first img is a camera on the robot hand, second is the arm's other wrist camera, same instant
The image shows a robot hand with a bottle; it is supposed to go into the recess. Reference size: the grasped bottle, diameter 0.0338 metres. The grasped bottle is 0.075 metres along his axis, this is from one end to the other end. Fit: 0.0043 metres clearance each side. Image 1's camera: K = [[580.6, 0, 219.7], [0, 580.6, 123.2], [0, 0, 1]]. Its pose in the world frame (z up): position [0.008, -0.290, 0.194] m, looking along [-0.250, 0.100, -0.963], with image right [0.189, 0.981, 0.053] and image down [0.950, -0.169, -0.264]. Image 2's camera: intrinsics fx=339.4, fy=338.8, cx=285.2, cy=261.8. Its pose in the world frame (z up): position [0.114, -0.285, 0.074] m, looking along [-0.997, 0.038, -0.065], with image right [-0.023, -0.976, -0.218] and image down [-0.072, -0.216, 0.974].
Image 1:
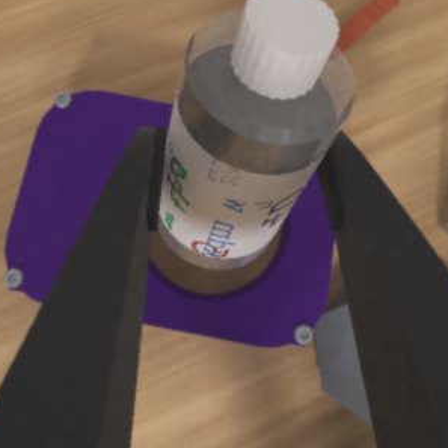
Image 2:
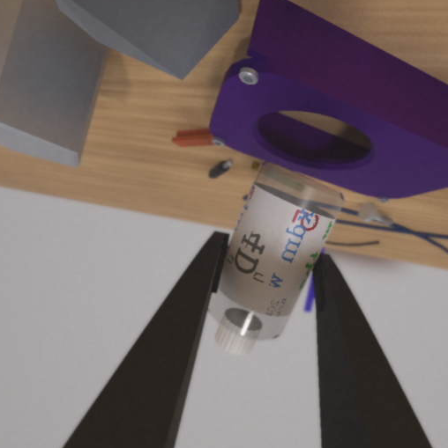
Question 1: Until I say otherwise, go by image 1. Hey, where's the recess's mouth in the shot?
(212, 219)
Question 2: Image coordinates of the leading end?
(214, 213)
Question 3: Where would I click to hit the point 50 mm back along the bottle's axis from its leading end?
(258, 104)
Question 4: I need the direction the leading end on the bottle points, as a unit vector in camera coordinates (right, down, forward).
[-0.19, 0.57, 0.80]
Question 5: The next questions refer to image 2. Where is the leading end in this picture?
(305, 176)
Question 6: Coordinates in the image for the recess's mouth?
(312, 145)
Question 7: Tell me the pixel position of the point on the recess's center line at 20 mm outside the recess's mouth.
(300, 197)
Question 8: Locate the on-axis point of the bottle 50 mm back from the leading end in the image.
(255, 293)
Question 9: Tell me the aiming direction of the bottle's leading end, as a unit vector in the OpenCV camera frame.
[0.39, -0.88, -0.26]
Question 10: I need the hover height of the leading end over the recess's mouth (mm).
12.0 mm
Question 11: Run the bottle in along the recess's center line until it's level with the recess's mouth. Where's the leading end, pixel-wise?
(312, 145)
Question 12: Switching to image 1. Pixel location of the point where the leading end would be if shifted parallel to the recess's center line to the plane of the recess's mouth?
(212, 218)
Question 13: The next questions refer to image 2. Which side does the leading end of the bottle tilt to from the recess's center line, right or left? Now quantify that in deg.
Right, 11°
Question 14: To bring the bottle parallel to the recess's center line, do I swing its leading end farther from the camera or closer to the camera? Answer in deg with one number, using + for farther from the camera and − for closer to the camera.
+19
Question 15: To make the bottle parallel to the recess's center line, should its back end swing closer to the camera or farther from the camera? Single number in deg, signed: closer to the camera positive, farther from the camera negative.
+19
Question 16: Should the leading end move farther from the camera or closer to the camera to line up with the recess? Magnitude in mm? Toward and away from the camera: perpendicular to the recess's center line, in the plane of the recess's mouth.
Closer, 0.3 mm
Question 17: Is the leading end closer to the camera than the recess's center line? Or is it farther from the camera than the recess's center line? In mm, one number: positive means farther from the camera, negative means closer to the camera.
+0.3
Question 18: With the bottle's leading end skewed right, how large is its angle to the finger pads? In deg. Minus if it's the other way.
+10
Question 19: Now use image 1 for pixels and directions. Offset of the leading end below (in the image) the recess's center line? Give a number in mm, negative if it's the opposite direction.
-0.3
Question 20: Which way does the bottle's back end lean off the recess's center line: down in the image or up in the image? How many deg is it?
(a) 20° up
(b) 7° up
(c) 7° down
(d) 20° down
a
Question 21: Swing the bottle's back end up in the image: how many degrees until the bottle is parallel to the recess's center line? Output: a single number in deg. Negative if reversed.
-20
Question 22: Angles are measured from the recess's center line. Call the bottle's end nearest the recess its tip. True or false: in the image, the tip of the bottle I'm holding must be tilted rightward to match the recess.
True
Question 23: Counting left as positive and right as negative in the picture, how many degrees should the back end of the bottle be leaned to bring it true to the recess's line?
8°
